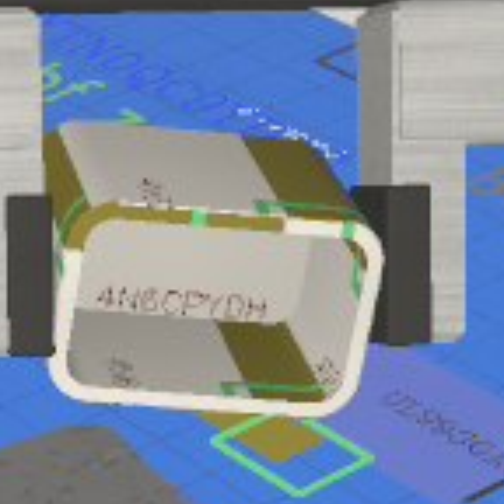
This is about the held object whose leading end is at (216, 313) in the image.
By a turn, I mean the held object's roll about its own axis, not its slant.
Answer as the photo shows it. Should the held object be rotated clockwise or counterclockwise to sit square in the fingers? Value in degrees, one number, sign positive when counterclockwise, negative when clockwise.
+6
